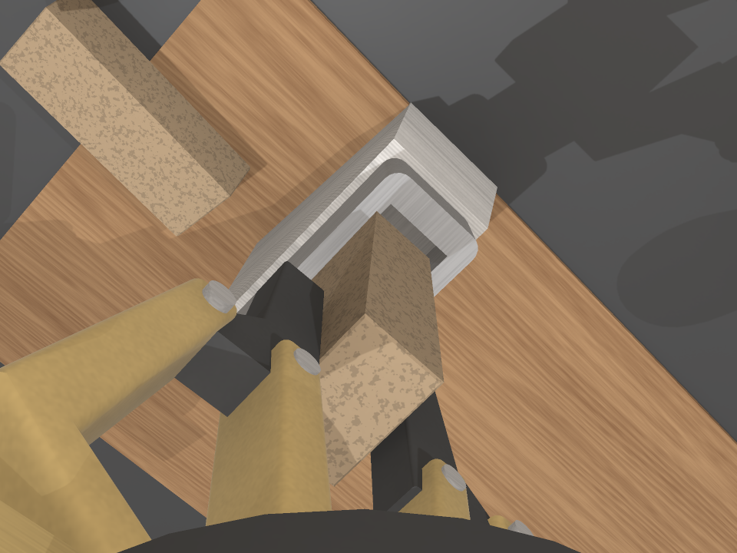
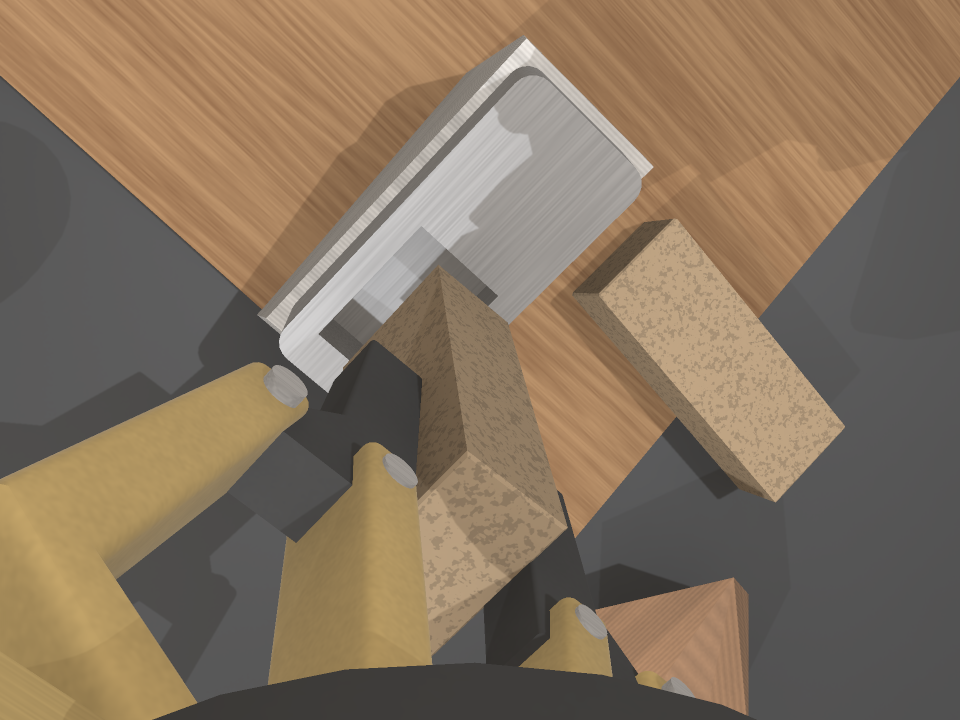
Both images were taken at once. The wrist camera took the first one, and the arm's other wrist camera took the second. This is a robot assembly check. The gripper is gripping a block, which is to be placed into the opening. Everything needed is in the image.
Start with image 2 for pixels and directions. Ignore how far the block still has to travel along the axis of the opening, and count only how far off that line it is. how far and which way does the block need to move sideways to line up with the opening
3.6 mm left
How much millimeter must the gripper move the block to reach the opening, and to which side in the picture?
3.6 mm to the left
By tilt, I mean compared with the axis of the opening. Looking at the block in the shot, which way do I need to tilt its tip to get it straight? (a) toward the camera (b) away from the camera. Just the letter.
b
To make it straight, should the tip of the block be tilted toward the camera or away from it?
The tip should be tilted 3° away from the camera.
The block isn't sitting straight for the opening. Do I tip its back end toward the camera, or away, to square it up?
Toward
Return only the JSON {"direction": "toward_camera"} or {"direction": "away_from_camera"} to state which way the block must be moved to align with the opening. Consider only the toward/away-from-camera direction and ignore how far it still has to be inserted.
{"direction": "toward_camera"}
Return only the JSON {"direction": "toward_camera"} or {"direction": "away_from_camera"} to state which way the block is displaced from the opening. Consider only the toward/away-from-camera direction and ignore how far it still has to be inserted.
{"direction": "away_from_camera"}
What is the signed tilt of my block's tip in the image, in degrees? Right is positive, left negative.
-4°
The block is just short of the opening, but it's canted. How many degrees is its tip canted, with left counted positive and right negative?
+4°
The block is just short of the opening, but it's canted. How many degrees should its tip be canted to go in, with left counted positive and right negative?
-4°
